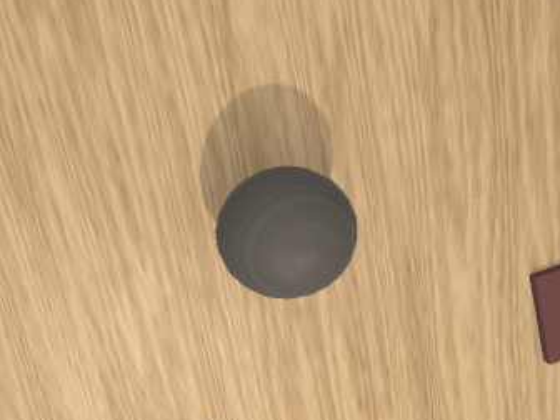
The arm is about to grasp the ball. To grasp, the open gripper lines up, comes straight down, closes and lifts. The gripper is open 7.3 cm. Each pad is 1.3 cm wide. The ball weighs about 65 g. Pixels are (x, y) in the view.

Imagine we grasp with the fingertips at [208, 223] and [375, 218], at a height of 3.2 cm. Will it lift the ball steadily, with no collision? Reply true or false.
true
